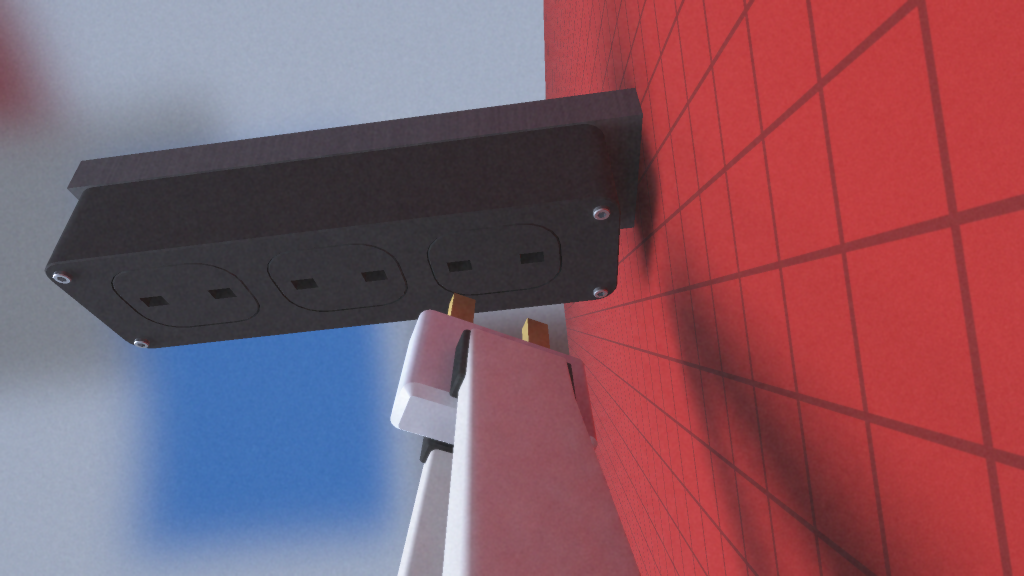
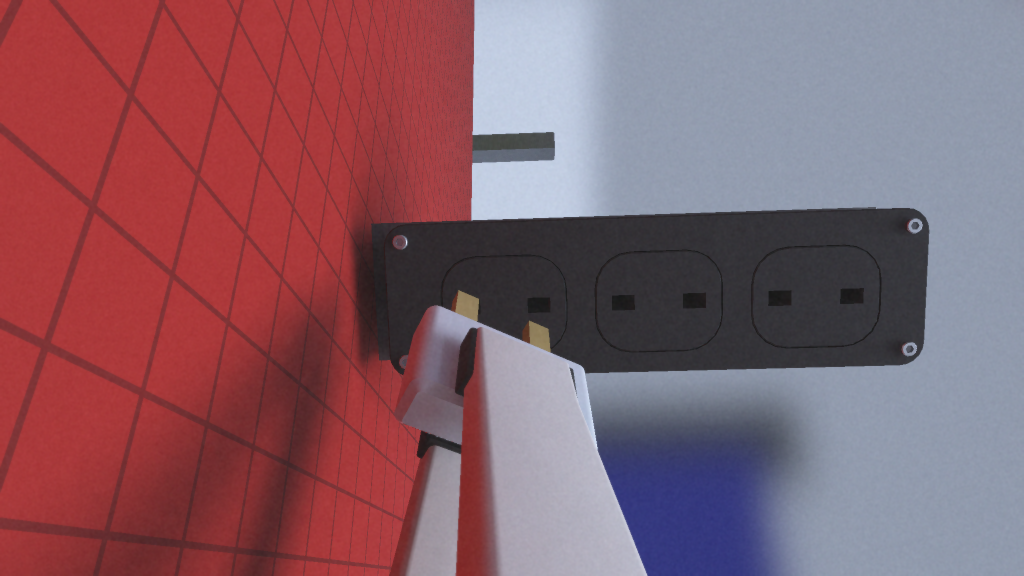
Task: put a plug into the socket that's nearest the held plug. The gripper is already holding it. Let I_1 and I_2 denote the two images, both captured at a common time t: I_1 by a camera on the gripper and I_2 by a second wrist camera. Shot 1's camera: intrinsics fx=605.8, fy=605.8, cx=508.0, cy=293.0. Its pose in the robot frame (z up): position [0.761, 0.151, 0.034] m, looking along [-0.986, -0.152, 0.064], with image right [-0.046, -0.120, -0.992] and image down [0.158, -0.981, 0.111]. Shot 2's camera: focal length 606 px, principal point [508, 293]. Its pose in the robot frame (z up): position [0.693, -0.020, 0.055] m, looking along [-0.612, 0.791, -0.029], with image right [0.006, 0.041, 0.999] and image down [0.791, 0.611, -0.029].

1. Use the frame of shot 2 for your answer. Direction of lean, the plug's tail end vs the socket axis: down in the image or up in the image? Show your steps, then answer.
Tip at [501, 314]
10 mm back along its center line: [500, 334]
If it were straight, that would be at [499, 319]
The difference has a component of 15.0 px down in the image
At about 3.68 px/mm, that's 15.0 / 3.68 = 4.1 mm
Its tail end leans asin(4.1 / 10) = 24° that way, so its tip points up in the image
Final answer: down
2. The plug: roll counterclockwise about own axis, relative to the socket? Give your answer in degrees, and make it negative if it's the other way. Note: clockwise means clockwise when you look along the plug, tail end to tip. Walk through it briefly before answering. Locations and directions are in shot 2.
Across its tip, its midline runs from [455, 294] to [545, 333]
Matched to the socket, that would run from [451, 315] to [551, 312]
So it's rolled about 29° clockwise
Final answer: -29
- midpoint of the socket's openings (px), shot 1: [495, 262]
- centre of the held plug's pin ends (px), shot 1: [499, 313]
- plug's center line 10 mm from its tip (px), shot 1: [498, 333]
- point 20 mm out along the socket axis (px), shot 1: [498, 317]
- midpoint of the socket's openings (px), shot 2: [503, 306]
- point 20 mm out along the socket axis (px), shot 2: [501, 315]
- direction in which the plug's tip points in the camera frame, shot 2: [0.00, -0.51, 0.86]
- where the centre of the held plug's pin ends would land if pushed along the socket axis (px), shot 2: [503, 305]
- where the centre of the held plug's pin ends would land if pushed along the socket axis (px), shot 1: [496, 262]
